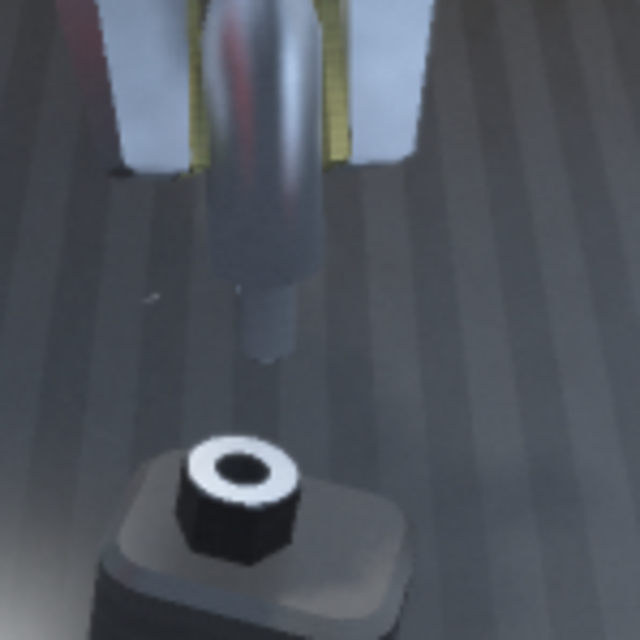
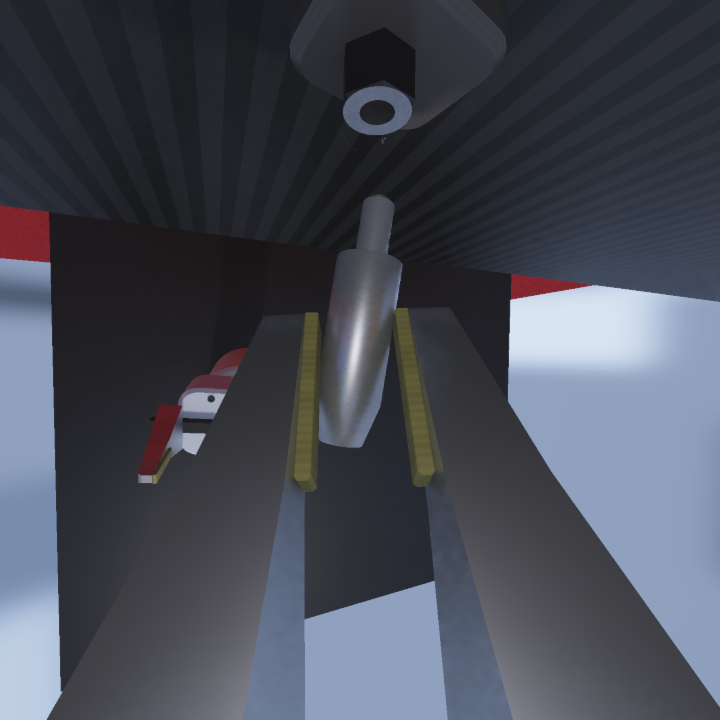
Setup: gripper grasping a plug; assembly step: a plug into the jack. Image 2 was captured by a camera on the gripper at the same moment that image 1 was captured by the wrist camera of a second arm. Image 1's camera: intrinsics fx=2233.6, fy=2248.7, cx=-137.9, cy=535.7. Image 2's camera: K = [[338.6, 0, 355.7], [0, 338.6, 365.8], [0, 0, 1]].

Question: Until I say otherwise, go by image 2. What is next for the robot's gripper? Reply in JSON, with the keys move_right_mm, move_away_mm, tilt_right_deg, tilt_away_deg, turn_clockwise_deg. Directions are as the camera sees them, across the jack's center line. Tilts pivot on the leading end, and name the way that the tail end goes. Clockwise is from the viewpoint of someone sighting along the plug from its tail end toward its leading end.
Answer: {"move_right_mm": -0.6, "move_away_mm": 0.1, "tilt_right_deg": 8, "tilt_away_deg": 5, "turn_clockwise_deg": 0}
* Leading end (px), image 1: [268, 352]
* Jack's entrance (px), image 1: [242, 469]
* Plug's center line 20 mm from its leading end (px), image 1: [264, 179]
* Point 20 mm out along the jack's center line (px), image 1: [270, 312]
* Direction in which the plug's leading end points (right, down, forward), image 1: [0.13, 0.80, 0.59]
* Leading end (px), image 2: [379, 200]
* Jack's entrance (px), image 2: [377, 112]
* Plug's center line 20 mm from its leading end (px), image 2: [361, 313]
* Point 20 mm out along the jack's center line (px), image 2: [375, 231]
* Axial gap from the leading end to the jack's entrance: 15 mm
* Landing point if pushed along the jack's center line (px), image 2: [380, 112]
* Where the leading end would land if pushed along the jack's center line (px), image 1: [247, 468]
